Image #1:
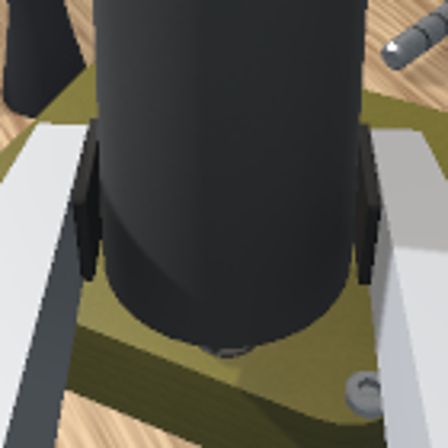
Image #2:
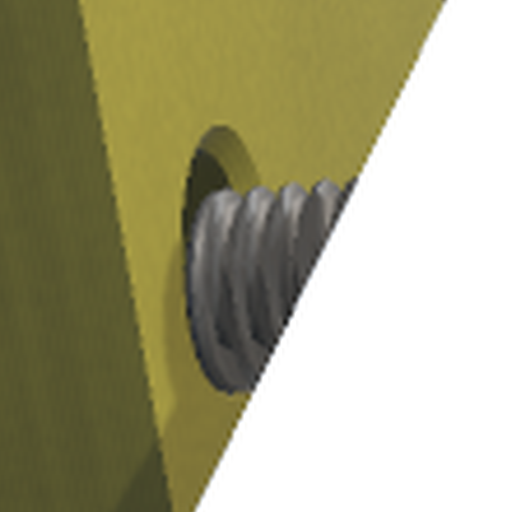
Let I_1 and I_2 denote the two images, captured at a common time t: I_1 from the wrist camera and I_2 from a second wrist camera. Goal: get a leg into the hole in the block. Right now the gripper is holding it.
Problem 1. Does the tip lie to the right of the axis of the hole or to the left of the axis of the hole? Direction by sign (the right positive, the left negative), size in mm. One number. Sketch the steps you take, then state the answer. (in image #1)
Tip at (227, 329), hole at (250, 303)
Gap along the axis ≈ 1.4 mm
Pushed straight in, it lands at (227, 336)
Its miss has a component of 22.9 px to the left
Scale that way ≈ 7.42 px/mm
Offset = 22.9 / 7.42 = 3.1 mm
Answer: -3.1
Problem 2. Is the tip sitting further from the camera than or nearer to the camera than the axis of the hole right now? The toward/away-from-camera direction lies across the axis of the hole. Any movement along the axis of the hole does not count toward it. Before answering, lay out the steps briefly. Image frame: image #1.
Image #1: tip at (227, 329), hole at (250, 303)
Image #2: tip at (218, 292), hole at (230, 261)
Let g be the gap along the axis, d the offset away from image #1's camera, and s the offset to the right in image #1
s ≈ -3.1 mm
In image #1 it looks -3.4 mm out along the axis: 0.65 g + 0.76 d + 0.01 s = -3.4
In image #2 it looks -0.6 mm out along the axis: 0.95 g + 0.24 d + 0.21 s = -0.6
Solving: g = 1.5 mm, d = -5.7 mm
Answer: nearer
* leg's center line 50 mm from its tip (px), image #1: (230, 5)
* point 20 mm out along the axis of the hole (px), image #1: (254, 196)
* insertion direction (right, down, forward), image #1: [-0.02, 0.81, 0.58]
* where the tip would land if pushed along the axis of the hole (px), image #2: (188, 295)
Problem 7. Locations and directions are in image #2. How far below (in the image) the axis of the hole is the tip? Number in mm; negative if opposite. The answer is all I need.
1.5
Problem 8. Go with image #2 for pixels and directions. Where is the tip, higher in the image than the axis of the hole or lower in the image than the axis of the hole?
lower
